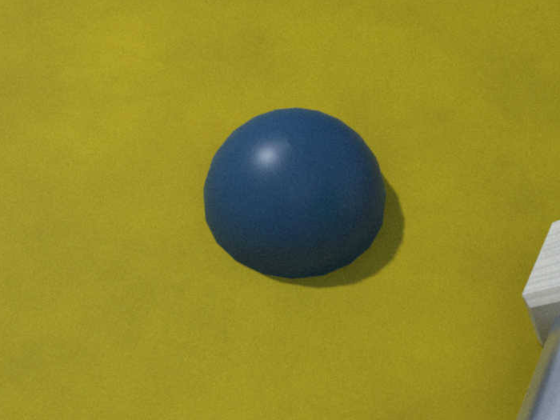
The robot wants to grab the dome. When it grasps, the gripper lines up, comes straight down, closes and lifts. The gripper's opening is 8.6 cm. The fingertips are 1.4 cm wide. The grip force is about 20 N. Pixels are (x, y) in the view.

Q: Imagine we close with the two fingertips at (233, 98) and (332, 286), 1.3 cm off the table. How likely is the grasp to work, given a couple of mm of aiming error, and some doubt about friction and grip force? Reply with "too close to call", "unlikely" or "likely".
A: too close to call
